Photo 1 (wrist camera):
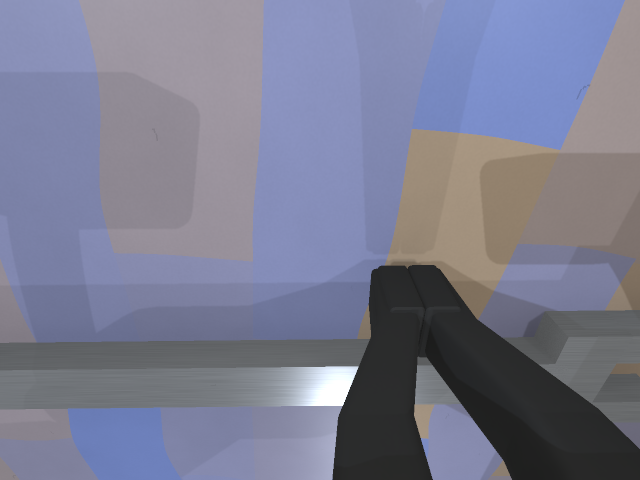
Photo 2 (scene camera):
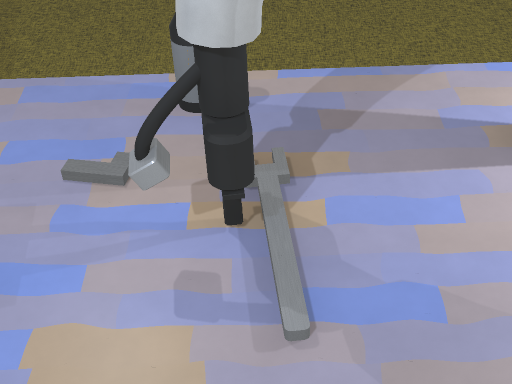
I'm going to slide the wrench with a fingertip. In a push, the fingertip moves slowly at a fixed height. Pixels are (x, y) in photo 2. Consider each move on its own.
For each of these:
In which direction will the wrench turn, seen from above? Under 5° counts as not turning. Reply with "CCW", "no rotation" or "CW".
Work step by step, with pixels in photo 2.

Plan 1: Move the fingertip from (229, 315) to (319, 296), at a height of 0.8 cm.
Center of mass: (275, 223)
Looking along the push, its line passes 10.9 cm right of the center of mass.
Pushing on the right turns it counterclockwise.
Answer: CCW

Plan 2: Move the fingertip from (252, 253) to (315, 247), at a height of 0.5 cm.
Center of mass: (275, 223)
Looking along the push, its line passes 3.9 cm right of the center of mass.
Pushing on the right turns it counterclockwise.
Answer: CCW
